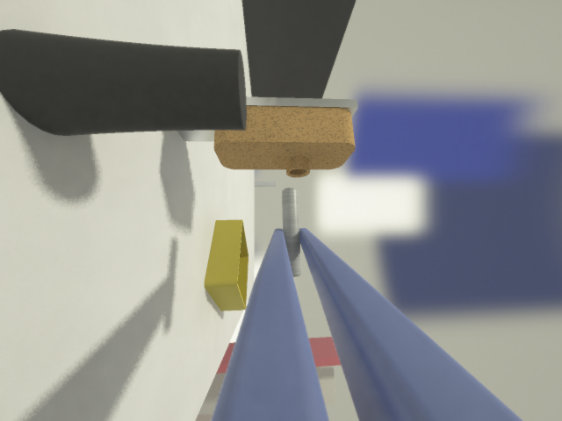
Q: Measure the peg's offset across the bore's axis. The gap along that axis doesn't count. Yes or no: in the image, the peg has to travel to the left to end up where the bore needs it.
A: No
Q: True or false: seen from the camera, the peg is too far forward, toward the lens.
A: True
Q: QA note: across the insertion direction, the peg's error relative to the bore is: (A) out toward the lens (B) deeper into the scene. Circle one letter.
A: A
